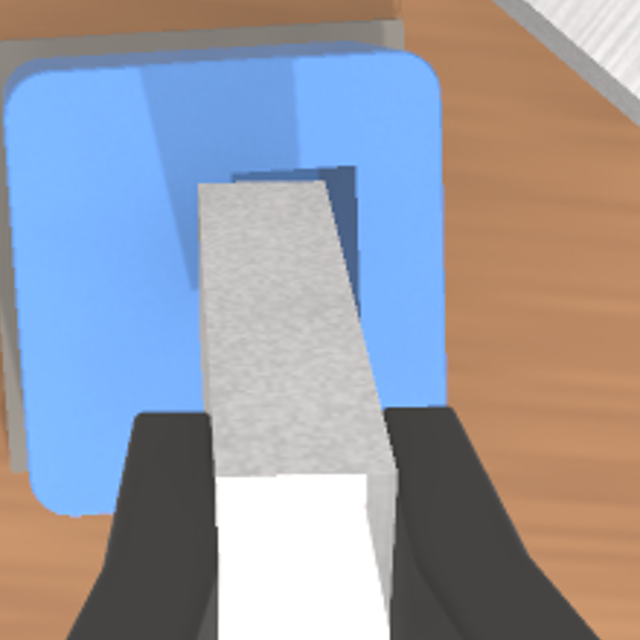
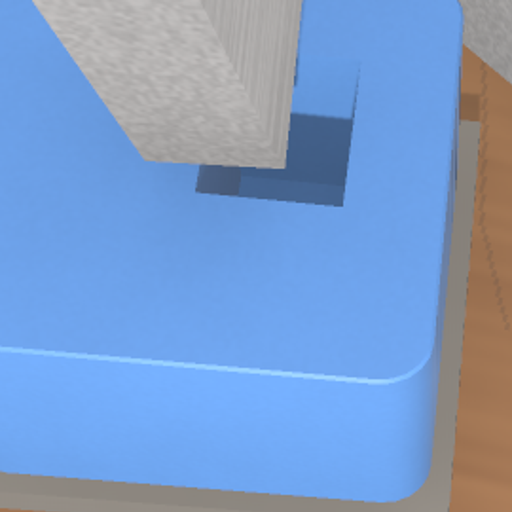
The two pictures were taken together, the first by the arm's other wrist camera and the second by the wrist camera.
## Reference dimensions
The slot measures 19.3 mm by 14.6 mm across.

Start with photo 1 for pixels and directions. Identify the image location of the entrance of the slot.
(296, 252)

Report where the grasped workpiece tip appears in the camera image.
(260, 258)

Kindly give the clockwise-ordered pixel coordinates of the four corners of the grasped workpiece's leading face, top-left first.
(197, 183), (324, 180), (320, 329), (199, 332)

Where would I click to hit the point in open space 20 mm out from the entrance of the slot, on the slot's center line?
(334, 286)

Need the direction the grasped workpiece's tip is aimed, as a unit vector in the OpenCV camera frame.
[-0.01, -0.44, 0.90]

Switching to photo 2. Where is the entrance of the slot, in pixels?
(280, 124)

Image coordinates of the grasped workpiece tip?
(224, 77)

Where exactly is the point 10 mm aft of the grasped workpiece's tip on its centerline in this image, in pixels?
(197, 25)

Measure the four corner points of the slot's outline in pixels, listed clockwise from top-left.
(221, 44), (361, 60), (342, 207), (194, 192)

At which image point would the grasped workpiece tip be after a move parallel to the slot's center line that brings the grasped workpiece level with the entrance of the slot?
(230, 114)

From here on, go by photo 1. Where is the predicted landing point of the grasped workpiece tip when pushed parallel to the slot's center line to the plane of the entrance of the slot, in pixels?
(252, 249)

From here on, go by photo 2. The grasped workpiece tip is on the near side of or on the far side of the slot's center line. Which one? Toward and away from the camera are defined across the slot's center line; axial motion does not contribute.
far side

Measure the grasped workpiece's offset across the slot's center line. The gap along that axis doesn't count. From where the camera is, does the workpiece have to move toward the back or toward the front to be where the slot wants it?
front

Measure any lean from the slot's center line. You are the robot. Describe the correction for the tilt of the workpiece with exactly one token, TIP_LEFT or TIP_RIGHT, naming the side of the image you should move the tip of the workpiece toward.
TIP_LEFT

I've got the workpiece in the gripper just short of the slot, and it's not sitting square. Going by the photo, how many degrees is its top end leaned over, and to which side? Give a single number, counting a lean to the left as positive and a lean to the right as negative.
10°

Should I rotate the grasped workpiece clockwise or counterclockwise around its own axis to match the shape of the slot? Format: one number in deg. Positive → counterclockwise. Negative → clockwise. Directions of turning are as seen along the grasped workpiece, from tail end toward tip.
1

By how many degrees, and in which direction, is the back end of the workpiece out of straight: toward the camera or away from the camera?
13°, toward the camera

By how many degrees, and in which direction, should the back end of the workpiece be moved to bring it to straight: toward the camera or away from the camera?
13°, away from the camera
